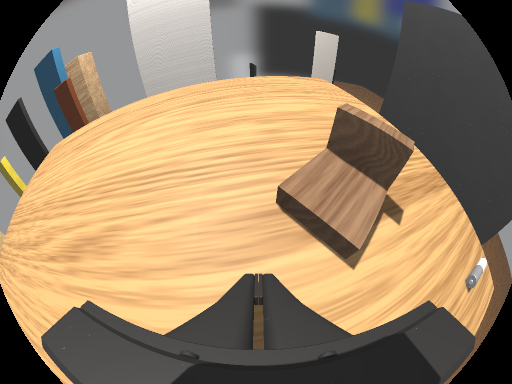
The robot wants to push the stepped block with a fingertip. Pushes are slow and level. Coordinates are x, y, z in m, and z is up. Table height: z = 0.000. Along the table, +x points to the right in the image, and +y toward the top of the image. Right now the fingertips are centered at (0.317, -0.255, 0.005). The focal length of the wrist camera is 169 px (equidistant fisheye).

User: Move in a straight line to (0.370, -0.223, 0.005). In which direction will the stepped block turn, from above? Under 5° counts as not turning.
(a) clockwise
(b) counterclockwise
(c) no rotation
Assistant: b
